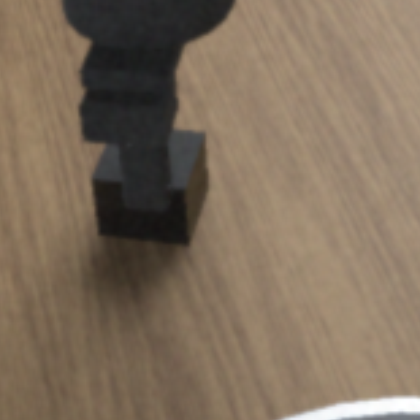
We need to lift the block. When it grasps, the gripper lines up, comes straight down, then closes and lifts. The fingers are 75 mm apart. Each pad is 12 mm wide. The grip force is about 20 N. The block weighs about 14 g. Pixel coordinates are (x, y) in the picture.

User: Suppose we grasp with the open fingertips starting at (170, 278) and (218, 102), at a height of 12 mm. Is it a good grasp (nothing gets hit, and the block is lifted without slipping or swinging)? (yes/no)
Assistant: yes
